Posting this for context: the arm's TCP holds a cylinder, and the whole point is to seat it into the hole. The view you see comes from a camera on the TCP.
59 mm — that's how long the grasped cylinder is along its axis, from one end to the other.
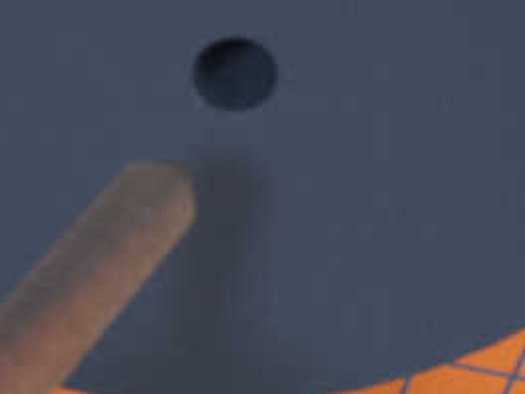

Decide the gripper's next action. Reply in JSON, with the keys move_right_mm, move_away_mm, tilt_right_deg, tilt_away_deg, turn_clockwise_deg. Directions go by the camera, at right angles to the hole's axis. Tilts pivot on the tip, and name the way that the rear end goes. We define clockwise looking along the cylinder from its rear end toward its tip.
{"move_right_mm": 3.9, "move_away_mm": -0.1, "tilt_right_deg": 20, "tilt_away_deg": 1, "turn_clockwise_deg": 0}
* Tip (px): (176, 173)
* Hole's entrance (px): (234, 77)
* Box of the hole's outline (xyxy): [192, 39, 276, 114]
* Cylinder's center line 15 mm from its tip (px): (97, 266)
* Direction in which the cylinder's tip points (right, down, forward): [0.49, -0.62, 0.62]
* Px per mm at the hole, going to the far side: 9.9
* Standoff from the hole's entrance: 15.7 mm
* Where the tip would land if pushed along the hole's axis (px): (190, 74)
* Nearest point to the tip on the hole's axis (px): (223, 177)
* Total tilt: 20°
